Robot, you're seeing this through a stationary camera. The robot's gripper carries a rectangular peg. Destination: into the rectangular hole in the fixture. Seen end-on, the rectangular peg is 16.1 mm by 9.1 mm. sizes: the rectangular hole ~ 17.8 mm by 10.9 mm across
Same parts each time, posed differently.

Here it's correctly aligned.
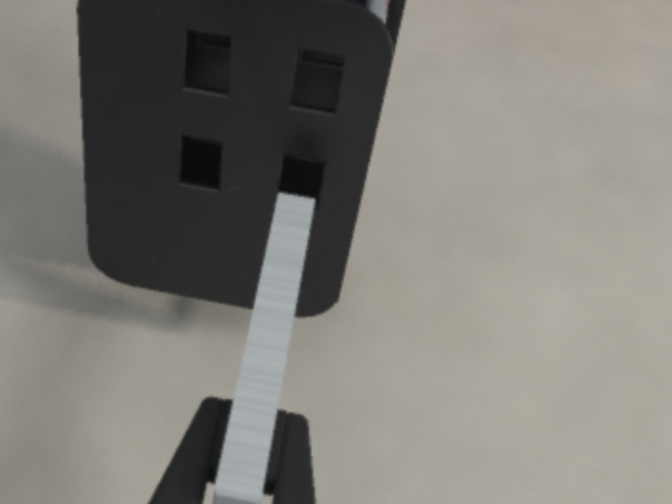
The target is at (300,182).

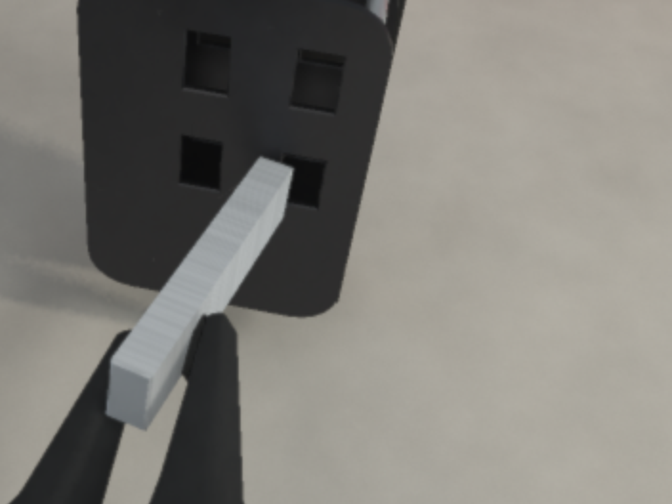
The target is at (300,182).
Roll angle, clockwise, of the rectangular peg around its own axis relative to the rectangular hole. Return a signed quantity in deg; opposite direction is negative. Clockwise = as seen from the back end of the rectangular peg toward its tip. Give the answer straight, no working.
+1

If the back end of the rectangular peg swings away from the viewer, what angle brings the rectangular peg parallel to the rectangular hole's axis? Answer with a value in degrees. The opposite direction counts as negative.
+10

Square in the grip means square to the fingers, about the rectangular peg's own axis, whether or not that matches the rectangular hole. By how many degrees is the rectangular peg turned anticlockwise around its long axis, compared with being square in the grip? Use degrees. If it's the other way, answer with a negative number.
-33

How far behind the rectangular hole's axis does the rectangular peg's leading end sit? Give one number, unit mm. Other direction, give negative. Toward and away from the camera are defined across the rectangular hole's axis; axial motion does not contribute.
+1

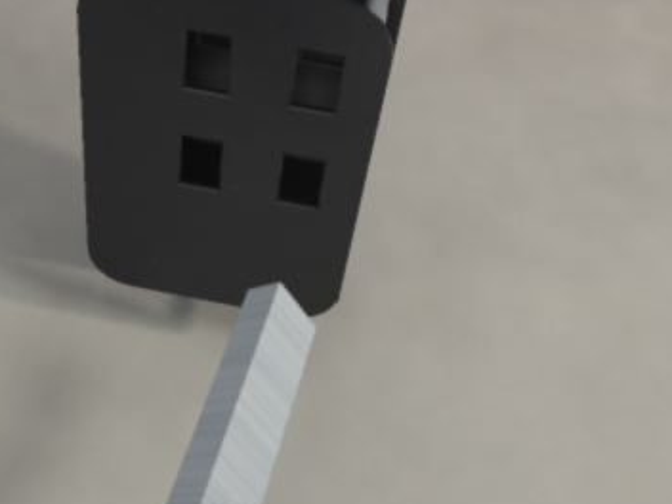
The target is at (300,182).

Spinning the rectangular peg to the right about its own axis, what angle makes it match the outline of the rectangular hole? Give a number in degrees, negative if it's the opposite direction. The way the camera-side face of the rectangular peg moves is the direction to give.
+39

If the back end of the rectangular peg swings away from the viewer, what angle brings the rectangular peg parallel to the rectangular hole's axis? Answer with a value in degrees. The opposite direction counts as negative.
0

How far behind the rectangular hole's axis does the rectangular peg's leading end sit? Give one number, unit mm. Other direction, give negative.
+1

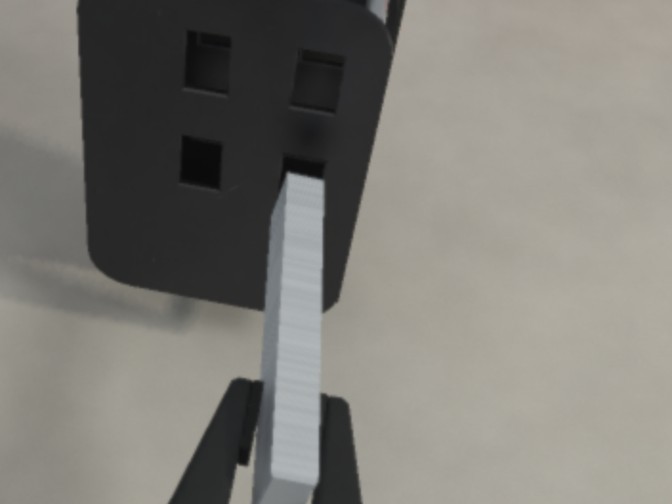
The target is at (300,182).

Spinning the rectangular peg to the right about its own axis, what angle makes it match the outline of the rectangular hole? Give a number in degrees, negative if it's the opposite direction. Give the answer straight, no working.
-9

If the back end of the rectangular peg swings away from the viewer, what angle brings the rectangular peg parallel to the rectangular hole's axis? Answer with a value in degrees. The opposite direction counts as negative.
+1

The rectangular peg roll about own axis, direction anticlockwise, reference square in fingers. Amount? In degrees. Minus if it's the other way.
-9

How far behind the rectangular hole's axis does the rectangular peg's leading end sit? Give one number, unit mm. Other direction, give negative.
-6

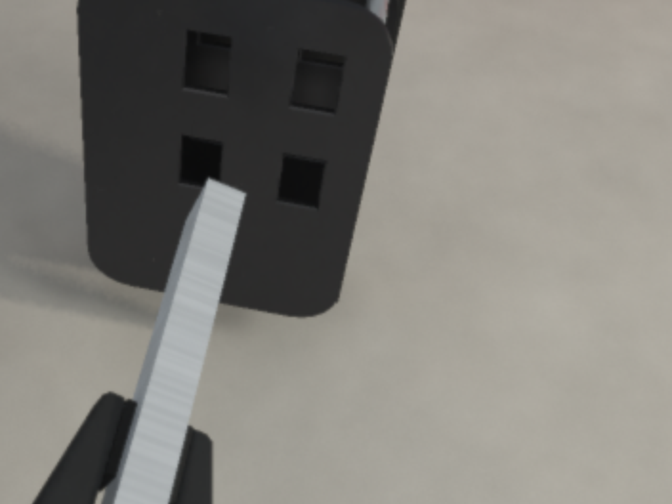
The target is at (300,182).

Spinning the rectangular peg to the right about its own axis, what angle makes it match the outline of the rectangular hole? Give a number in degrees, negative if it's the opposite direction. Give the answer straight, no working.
-17

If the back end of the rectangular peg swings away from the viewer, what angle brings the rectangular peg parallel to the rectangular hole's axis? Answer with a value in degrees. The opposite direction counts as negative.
0

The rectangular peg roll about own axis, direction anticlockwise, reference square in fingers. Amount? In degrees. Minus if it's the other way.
+6

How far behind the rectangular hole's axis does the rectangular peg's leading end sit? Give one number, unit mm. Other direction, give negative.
-15

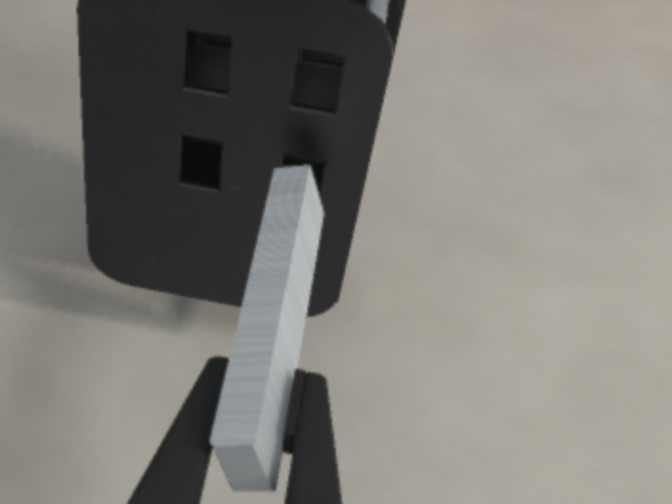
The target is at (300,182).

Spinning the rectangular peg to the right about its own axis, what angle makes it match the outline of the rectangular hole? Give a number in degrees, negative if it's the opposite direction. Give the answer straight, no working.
+20

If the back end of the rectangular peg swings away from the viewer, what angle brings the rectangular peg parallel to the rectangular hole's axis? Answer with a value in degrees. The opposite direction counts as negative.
+4

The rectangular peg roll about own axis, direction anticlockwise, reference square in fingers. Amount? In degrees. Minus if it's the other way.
+18

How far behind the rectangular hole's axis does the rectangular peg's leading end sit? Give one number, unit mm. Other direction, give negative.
-5

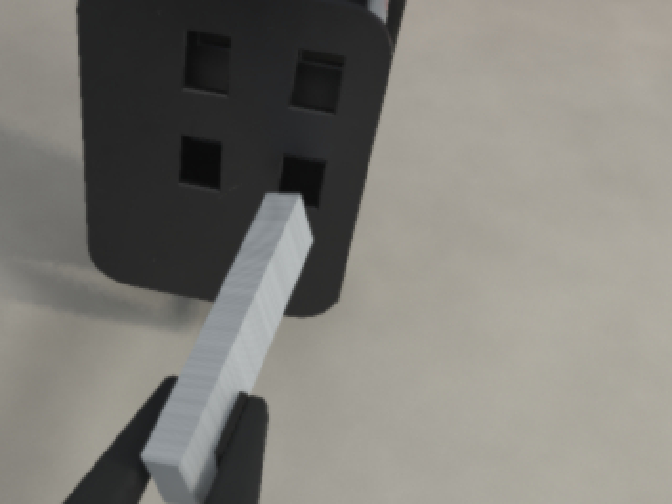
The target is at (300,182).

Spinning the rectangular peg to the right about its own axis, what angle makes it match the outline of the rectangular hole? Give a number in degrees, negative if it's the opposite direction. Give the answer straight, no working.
+20

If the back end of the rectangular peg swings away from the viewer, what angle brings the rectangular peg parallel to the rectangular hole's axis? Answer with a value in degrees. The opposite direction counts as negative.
0

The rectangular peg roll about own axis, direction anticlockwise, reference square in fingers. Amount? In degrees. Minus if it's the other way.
+11

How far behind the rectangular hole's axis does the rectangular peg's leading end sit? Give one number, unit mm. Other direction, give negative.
+6

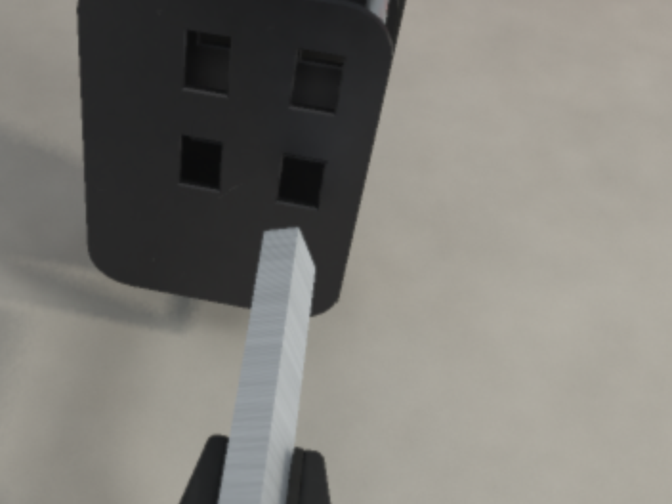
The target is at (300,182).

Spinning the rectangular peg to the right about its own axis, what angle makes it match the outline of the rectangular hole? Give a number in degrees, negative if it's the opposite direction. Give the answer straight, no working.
+22

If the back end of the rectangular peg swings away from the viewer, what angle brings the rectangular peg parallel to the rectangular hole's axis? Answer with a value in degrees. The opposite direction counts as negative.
-1

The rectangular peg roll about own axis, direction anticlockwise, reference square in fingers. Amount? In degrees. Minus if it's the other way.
+22

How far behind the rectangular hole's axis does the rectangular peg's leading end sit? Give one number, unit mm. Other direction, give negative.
+11
